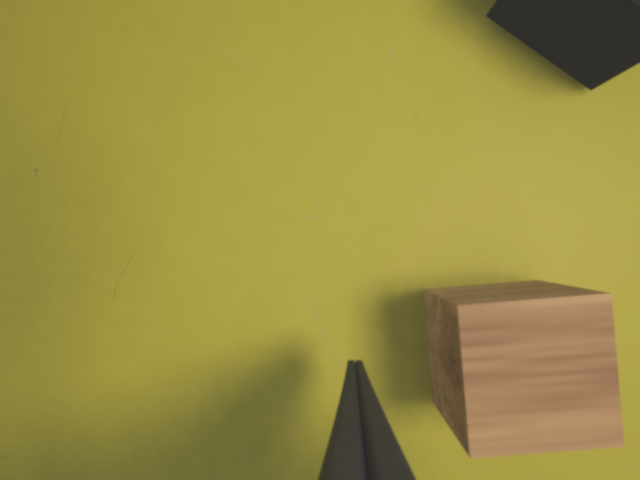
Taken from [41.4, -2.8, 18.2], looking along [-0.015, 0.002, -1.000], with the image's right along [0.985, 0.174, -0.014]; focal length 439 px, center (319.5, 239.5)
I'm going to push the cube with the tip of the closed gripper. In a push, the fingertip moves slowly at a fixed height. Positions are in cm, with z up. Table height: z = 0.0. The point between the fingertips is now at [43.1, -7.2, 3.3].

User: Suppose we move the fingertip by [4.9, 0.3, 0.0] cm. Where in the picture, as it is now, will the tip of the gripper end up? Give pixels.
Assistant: [499, 393]

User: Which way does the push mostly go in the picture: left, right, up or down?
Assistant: right

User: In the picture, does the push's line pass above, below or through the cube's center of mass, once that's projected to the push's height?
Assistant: Below it

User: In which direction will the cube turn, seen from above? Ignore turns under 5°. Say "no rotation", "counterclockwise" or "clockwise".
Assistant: counterclockwise

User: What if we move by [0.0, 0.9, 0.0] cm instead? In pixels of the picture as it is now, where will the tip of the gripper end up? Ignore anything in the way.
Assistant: [358, 349]

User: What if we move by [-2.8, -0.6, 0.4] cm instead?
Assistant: [268, 384]
